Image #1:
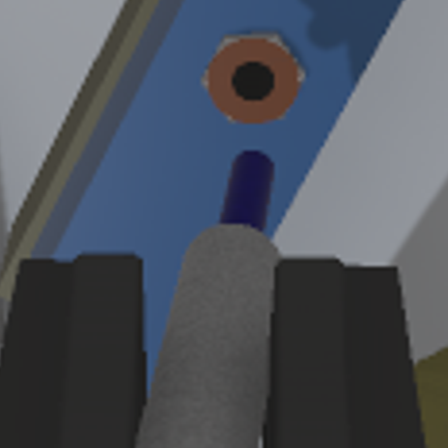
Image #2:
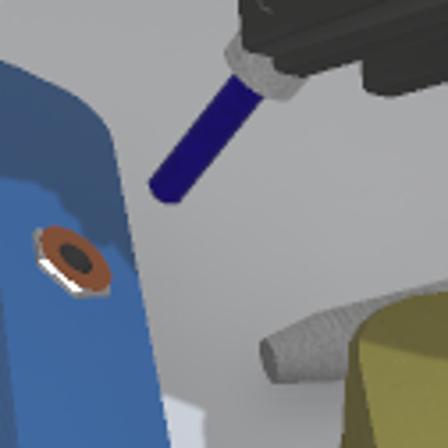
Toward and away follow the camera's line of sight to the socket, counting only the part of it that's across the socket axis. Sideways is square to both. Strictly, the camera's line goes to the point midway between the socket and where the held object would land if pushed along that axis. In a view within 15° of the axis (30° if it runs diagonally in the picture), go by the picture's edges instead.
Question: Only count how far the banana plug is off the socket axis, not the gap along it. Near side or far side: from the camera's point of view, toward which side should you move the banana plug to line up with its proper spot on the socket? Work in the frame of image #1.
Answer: Near side

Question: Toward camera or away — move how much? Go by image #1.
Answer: 2.7 mm toward the camera.

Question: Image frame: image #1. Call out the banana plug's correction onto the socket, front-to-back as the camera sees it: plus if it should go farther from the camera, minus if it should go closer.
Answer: -2.7 mm

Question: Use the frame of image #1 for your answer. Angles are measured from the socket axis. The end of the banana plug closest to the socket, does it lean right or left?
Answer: It leans right.
